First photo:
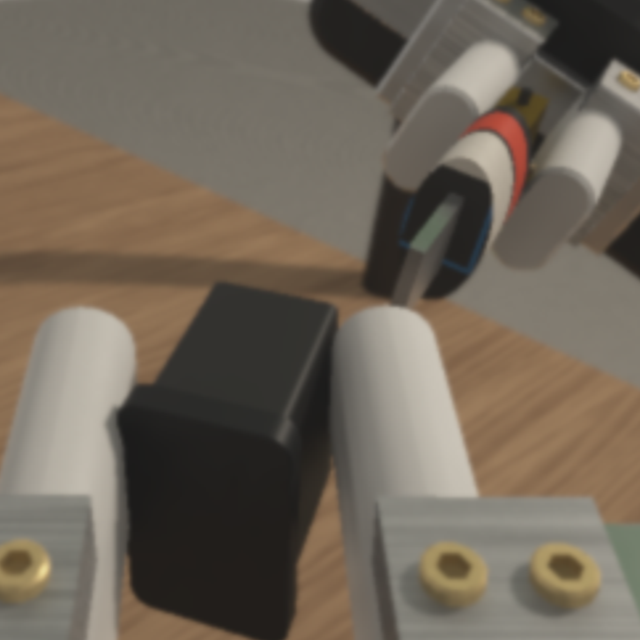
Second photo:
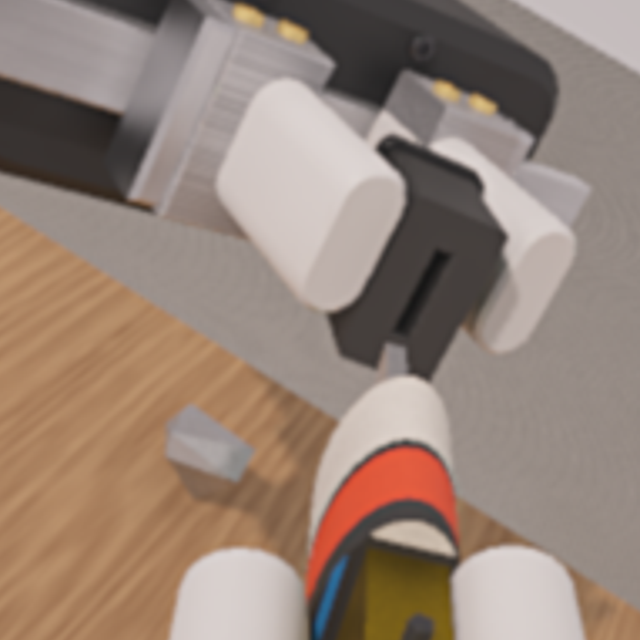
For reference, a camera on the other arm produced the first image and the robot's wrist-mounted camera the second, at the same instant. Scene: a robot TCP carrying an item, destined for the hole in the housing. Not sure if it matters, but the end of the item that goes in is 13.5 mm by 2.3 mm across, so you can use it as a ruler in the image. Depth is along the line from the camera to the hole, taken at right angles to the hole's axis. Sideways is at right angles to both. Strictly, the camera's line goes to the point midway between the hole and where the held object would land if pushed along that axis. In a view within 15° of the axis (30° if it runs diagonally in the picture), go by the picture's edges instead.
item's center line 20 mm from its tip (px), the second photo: (380, 485)
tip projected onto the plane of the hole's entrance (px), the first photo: (356, 424)
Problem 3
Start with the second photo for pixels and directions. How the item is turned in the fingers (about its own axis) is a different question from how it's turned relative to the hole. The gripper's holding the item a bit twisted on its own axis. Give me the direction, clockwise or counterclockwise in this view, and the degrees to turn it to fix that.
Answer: Counterclockwise, 16°
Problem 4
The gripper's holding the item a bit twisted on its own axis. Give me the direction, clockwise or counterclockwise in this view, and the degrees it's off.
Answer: Clockwise, 16°
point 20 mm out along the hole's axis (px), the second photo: (452, 359)
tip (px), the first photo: (404, 287)
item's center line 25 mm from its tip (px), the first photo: (455, 217)
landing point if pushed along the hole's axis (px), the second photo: (346, 292)
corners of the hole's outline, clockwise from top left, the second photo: (437, 250), (452, 256), (408, 339), (392, 333)
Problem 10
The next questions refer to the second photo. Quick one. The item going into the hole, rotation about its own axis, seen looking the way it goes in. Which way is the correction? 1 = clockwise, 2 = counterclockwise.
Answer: 1
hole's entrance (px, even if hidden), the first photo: (273, 381)
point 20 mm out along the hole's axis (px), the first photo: (317, 288)
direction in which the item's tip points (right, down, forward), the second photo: [0.04, -0.47, 0.88]
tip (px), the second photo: (380, 392)
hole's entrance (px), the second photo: (422, 295)
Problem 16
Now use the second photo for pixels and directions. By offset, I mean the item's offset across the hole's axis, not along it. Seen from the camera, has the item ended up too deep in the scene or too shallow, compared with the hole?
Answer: Too shallow
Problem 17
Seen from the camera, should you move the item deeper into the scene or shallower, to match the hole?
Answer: Deeper
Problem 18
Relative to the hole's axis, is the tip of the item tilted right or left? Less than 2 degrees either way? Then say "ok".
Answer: right
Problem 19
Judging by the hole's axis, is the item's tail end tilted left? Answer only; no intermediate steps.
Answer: yes
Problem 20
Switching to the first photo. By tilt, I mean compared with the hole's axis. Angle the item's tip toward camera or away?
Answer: away
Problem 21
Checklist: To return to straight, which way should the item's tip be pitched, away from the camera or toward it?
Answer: The tip should be pitched 3° away from the camera.
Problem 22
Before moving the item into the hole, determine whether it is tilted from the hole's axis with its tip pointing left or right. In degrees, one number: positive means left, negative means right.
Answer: 9
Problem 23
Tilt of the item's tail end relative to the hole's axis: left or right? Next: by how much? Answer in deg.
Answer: 9 degrees right
